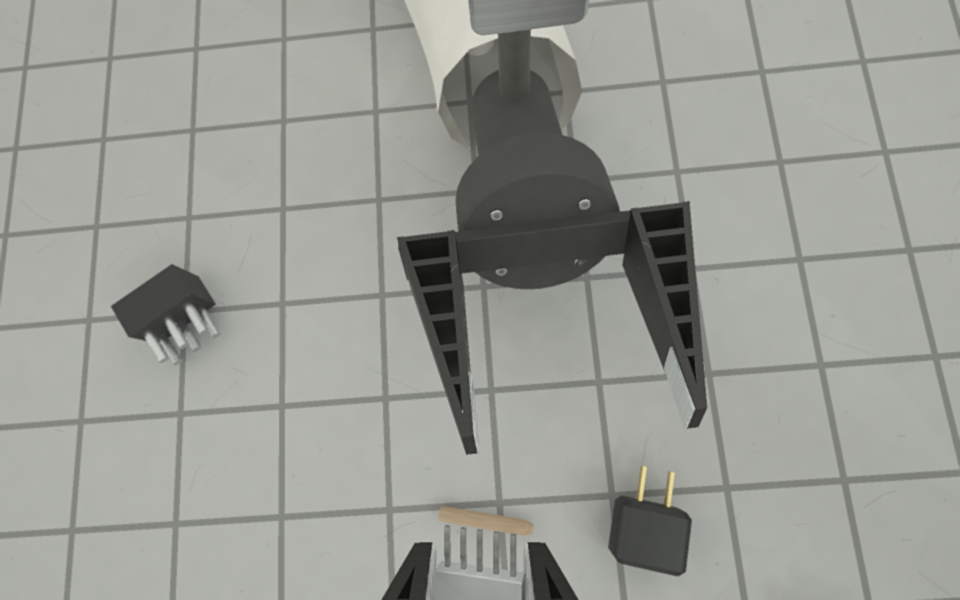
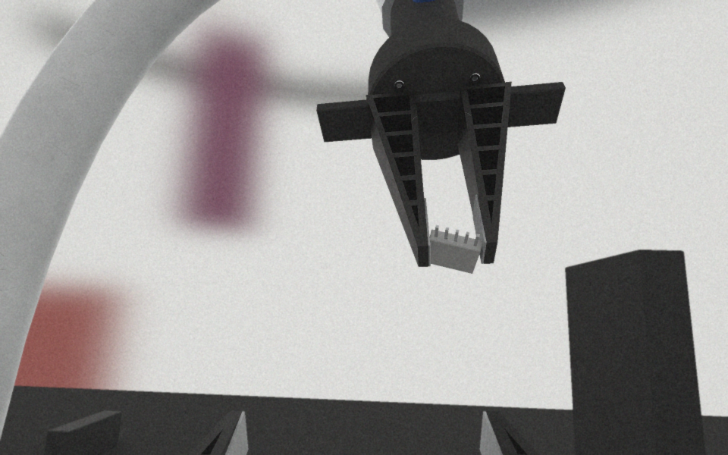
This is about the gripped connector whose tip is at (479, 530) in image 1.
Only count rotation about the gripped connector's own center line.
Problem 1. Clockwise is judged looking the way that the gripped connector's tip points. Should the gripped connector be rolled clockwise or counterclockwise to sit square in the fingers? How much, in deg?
clockwise, 17.5°
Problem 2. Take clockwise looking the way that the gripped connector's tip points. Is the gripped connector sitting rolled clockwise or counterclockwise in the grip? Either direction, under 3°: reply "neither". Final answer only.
counterclockwise
